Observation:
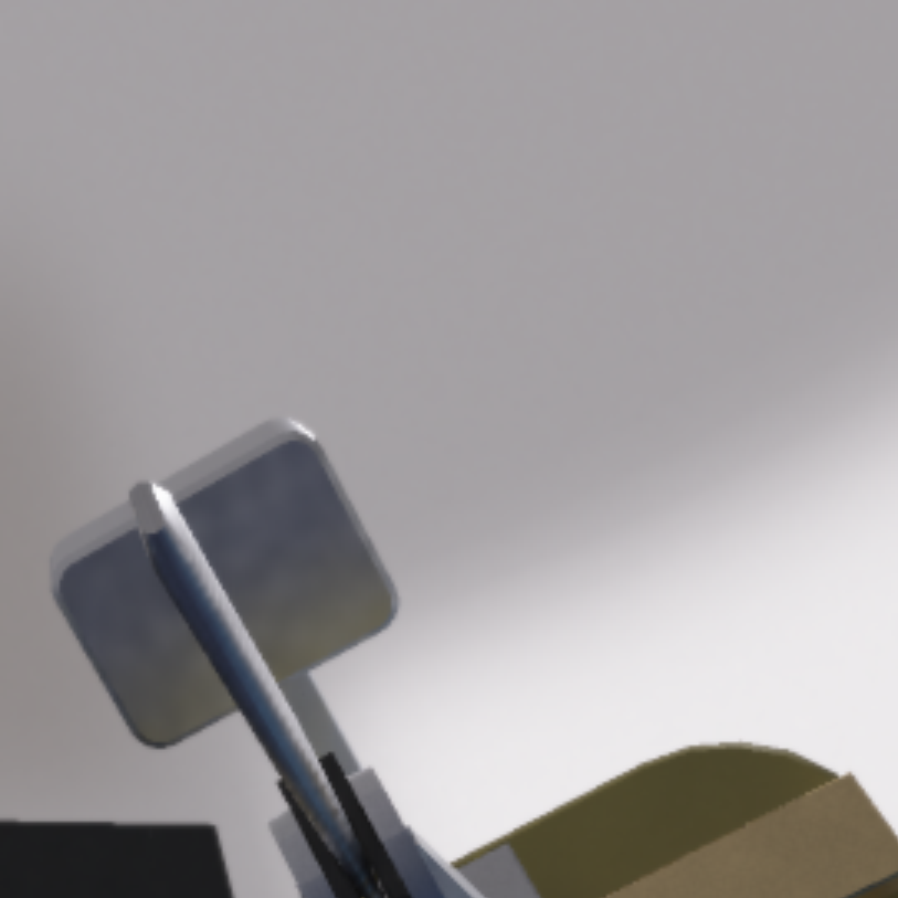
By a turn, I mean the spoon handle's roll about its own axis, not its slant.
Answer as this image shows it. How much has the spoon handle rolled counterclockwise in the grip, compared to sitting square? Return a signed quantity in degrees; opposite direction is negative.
-6
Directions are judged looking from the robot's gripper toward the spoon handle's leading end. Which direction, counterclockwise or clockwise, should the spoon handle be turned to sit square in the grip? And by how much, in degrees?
clockwise, 6 degrees
